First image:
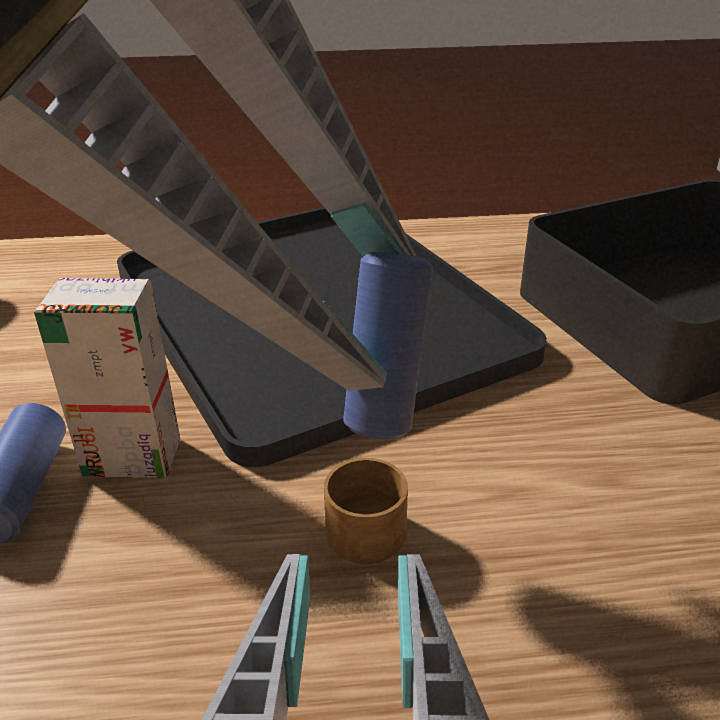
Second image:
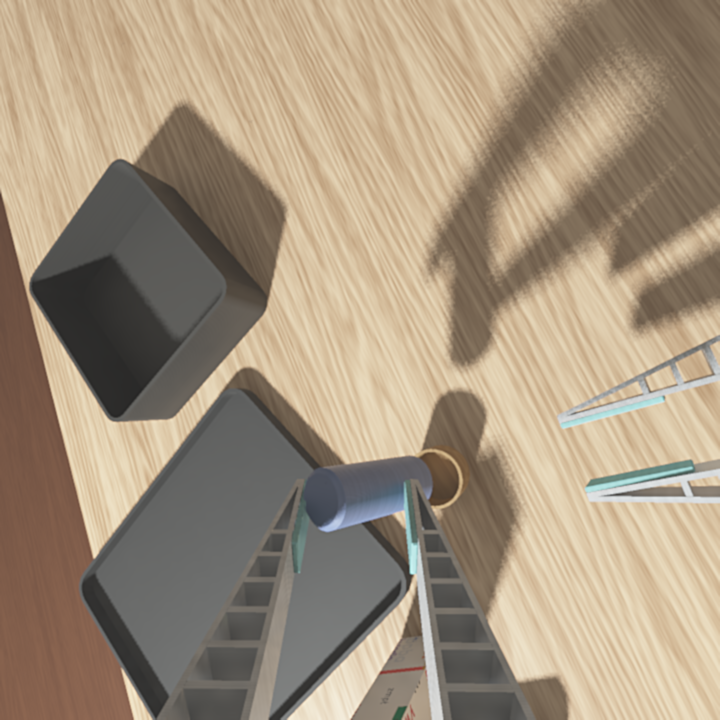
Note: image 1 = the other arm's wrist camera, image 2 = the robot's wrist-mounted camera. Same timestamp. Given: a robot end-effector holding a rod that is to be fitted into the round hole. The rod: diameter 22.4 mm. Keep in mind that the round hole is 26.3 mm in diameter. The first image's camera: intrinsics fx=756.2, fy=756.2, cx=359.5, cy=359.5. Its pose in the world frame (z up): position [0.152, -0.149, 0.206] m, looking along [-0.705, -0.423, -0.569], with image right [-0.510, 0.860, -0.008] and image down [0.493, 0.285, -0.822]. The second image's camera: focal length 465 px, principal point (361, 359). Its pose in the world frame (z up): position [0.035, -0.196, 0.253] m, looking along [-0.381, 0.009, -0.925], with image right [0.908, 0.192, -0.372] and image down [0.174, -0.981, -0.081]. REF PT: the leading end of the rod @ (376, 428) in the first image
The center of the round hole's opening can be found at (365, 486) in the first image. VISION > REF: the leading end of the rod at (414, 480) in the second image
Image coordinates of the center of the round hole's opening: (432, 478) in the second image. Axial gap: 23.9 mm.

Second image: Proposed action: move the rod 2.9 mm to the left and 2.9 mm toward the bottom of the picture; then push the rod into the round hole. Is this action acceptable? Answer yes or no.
No. That move goes the wrong way. Tilt the rod's rear end 21° to the right, pivoting on its leading end. Shift the rod 2.9 mm to the right and 2.9 mm toward the bottom of the picture. Then push it straight in.
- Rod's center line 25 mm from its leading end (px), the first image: (385, 355)
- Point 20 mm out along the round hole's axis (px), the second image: (422, 485)
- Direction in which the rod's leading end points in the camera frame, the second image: [0.68, 0.06, 0.73]
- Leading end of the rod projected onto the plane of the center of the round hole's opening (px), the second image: (426, 472)
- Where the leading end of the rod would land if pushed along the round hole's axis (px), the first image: (376, 482)
